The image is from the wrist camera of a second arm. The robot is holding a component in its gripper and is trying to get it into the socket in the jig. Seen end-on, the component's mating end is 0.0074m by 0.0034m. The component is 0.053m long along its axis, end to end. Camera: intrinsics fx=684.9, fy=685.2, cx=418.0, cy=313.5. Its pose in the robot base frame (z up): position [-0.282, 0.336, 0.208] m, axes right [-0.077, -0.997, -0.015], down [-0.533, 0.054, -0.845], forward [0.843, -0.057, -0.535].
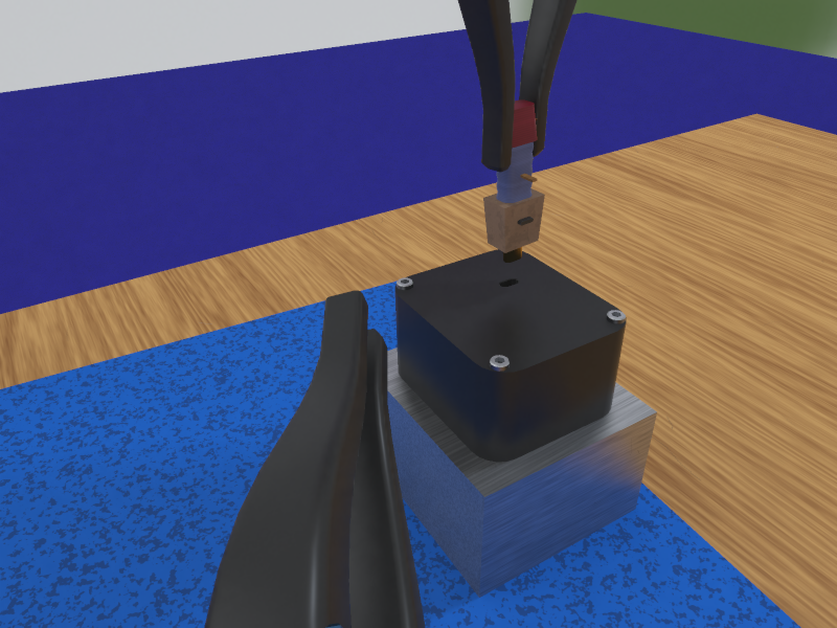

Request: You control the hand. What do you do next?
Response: Swing the component's top 2 degrees to the right, pivoting on its tip. Turn it 2 degrees clockwise, as seen from its top. Shift the component 0.7 mm to the left and 3.4 mm away from the viewer. Then guide it straight in.
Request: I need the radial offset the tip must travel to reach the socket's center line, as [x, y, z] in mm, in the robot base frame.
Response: [3.4, -0.1, 0.0]
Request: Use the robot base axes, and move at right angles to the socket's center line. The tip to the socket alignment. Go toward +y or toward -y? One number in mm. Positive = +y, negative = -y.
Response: -0.1
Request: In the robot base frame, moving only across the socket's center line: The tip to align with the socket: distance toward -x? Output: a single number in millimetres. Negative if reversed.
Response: -3.4
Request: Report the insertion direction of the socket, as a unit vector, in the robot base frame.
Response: [0.00, 0.00, -1.00]
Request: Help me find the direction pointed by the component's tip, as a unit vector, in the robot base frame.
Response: [0.01, -0.04, -1.00]
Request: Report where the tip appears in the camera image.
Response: [512, 259]
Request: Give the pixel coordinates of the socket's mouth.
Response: [509, 282]
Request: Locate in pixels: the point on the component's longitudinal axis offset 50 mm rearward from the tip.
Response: [515, 115]
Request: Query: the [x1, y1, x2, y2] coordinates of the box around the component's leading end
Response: [503, 254, 522, 263]
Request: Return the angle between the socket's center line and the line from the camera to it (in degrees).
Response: 60 degrees
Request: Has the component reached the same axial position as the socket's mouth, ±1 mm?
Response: no
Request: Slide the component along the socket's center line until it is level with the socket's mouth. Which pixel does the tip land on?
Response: [510, 287]
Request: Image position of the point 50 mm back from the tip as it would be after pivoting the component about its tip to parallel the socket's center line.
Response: [522, 114]
